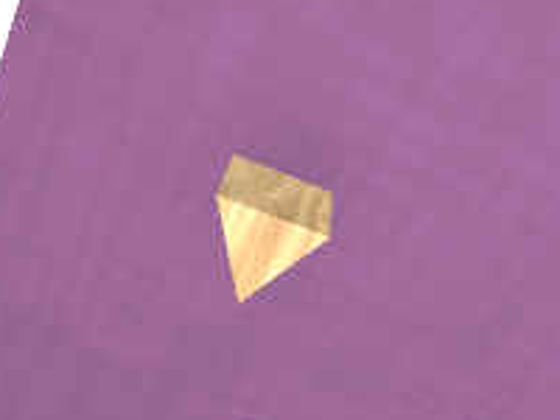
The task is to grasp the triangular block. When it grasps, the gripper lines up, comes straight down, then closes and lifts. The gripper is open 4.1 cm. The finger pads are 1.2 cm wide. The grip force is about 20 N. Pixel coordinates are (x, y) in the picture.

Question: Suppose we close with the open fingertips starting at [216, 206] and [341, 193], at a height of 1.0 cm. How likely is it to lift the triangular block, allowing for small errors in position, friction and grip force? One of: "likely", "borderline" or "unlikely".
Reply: borderline
